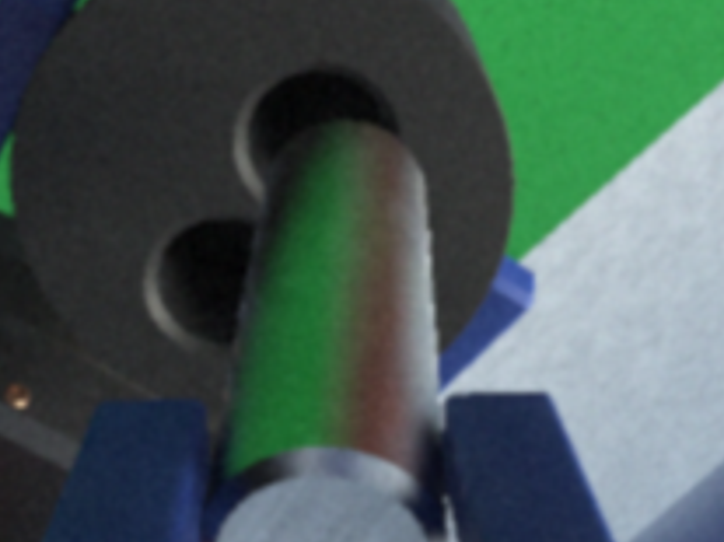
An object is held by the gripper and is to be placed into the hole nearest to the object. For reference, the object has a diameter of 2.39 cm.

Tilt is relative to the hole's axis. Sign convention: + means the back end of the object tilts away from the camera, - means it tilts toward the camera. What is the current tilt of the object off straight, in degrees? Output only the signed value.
+5

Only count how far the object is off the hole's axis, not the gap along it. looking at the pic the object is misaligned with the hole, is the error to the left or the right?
to the right

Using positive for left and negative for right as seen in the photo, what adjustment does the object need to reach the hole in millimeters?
+4.6 mm

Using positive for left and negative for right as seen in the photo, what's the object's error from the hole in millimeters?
-4.6 mm
